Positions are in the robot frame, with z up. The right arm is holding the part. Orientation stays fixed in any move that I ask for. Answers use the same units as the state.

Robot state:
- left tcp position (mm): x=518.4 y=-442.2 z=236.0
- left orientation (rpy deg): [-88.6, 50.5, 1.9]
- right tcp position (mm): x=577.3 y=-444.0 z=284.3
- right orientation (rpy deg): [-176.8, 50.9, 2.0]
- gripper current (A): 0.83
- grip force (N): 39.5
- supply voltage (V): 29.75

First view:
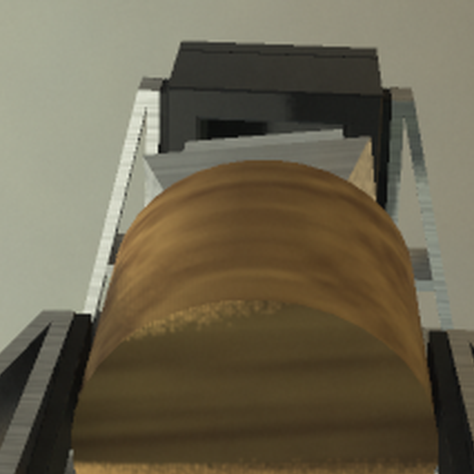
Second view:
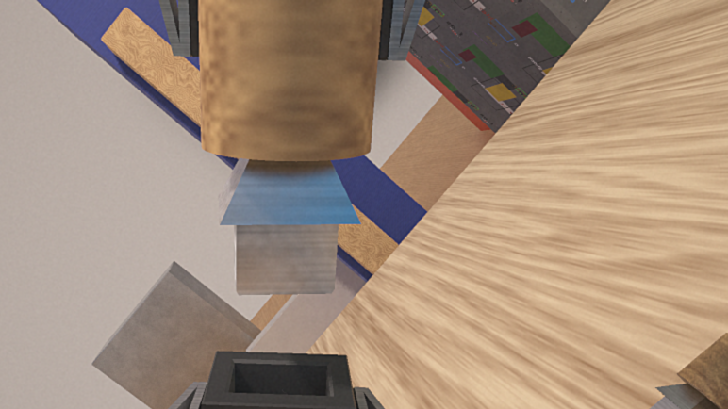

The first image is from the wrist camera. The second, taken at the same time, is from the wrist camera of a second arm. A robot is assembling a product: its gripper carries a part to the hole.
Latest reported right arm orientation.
[-176.8, 50.9, 2.0]
